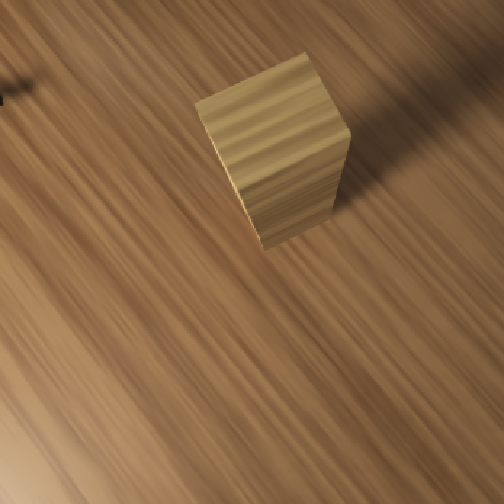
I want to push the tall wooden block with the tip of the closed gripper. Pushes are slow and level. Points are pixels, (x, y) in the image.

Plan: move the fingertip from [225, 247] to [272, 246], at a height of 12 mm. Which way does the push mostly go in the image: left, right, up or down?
right

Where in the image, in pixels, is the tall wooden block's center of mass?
[280, 177]

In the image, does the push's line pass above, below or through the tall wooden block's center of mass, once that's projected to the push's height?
Below it

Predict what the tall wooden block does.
It slides, and turns counterclockwise by about 20° (seen from above).
